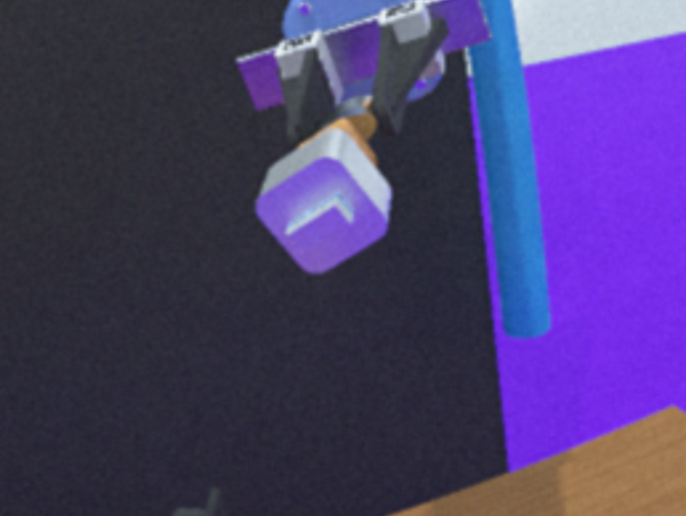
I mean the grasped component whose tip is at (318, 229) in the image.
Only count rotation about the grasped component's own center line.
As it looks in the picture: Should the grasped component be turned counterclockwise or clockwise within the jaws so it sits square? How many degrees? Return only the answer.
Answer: clockwise, 17°
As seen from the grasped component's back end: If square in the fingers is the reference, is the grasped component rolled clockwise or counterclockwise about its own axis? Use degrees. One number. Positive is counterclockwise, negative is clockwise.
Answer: -17
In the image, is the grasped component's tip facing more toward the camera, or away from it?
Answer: toward
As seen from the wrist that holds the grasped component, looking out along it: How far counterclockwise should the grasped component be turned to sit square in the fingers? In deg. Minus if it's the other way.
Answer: 17
